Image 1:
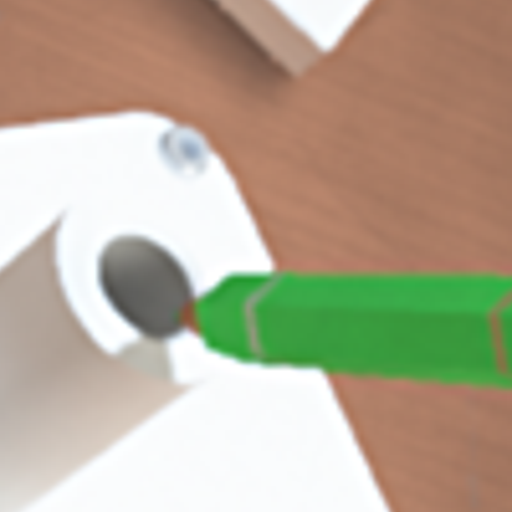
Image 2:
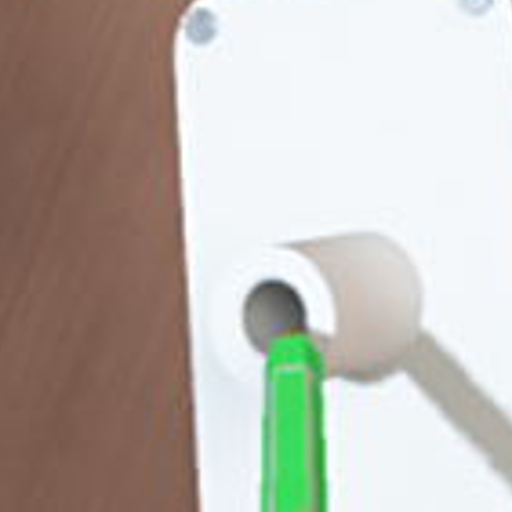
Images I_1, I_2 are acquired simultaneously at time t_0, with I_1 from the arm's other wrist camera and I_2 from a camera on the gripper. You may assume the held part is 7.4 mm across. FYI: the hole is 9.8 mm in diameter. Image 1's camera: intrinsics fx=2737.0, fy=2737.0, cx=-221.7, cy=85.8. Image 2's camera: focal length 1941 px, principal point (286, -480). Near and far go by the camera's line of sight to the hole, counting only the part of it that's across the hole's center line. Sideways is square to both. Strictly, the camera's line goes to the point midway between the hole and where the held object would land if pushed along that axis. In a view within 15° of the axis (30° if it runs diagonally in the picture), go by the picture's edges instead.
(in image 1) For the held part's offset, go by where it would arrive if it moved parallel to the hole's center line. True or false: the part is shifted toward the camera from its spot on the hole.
True

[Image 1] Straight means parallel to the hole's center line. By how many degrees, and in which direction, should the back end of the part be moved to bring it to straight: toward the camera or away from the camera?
26°, away from the camera

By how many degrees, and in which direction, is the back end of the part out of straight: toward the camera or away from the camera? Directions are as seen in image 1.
26°, toward the camera

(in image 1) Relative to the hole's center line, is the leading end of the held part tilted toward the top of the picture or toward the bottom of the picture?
up

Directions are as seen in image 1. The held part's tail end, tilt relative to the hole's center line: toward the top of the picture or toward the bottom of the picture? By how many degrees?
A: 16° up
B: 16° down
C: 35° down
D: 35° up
B
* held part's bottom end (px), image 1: (178, 315)
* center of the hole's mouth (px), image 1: (152, 280)
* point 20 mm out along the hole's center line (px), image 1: (298, 164)
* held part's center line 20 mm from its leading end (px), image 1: (292, 321)
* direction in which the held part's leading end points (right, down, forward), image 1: [-0.28, 0.06, 0.96]
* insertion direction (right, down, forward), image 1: [-0.46, 0.50, 0.73]
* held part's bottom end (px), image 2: (292, 326)
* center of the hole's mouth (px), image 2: (271, 319)
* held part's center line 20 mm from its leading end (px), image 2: (293, 396)
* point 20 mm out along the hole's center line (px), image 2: (197, 337)
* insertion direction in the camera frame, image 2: [0.44, 0.25, 0.86]
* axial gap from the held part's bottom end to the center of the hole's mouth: 1.9 mm
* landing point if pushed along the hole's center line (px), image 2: (299, 324)
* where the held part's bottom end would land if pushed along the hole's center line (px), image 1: (165, 326)
